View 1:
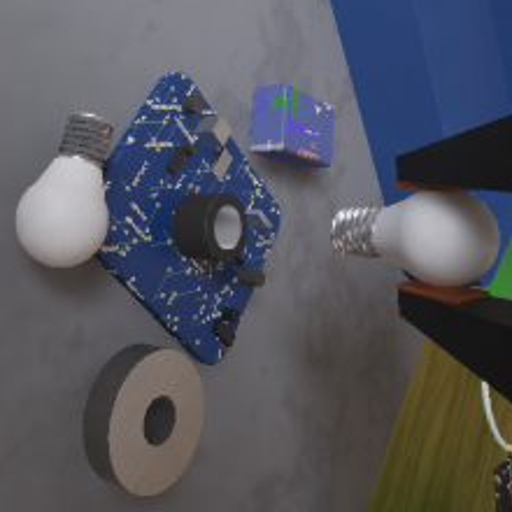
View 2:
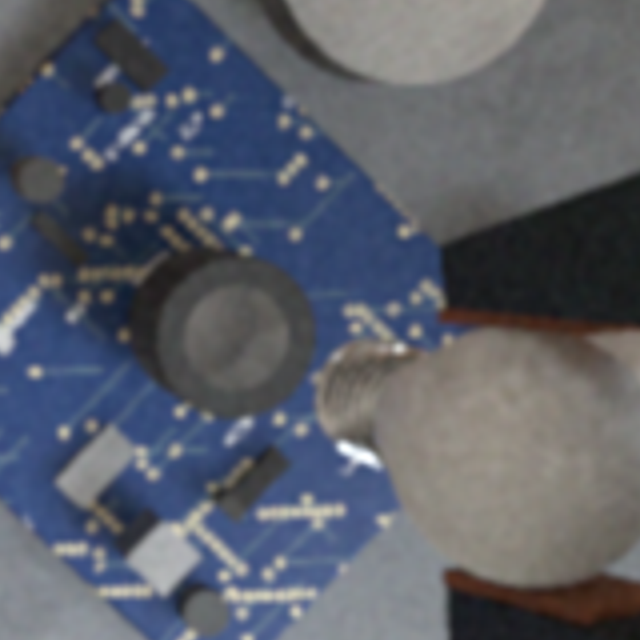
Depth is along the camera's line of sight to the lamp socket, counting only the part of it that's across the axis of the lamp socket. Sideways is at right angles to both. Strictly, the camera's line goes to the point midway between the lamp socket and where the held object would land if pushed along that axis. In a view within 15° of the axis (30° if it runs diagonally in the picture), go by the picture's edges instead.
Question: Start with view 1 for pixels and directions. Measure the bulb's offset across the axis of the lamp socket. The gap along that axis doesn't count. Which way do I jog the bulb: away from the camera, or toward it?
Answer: away
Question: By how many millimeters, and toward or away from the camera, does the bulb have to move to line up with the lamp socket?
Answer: 1.2 mm away from the camera.
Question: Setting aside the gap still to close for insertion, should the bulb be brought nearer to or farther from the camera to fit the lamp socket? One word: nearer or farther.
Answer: farther
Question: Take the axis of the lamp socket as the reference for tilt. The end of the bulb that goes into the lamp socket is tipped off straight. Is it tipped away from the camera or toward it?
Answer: away
